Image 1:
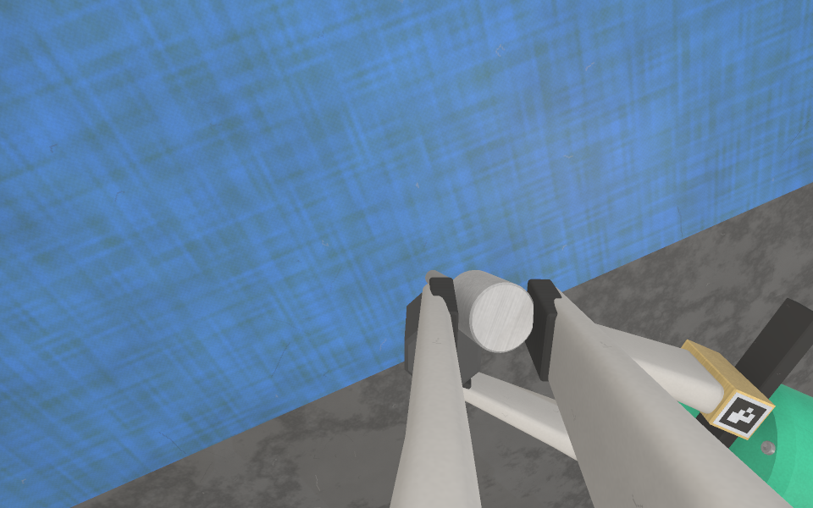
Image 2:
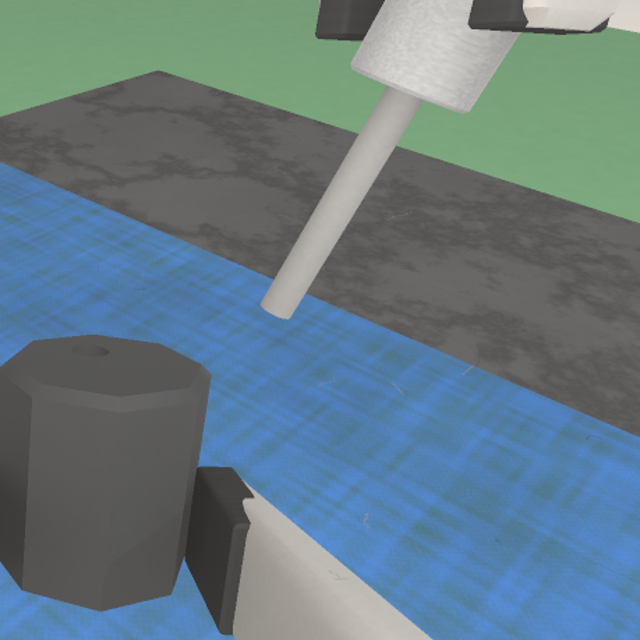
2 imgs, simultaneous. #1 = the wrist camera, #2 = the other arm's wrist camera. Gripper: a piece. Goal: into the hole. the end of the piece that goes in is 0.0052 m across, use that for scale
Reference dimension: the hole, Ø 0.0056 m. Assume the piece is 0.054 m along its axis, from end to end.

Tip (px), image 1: [432, 277]
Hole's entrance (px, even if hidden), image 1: [428, 356]
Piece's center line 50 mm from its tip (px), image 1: [496, 314]
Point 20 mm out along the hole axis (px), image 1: [429, 389]
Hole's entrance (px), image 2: [90, 350]
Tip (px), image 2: [275, 310]
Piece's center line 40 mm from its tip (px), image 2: [427, 55]
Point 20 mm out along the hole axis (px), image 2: [101, 215]
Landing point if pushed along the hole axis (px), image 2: [271, 333]
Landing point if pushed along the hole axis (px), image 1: [432, 273]
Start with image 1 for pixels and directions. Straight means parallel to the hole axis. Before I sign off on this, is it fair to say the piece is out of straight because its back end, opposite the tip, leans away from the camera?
No
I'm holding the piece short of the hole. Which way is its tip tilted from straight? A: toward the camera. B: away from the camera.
B
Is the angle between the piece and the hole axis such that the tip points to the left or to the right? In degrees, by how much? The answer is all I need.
Left, 16.9°
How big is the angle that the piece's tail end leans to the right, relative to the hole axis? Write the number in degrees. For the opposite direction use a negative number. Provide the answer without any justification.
16.9
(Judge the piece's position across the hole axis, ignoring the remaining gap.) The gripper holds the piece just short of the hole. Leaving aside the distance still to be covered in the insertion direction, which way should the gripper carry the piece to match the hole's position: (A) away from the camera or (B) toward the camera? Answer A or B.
A
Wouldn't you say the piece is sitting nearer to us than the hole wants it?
Yes
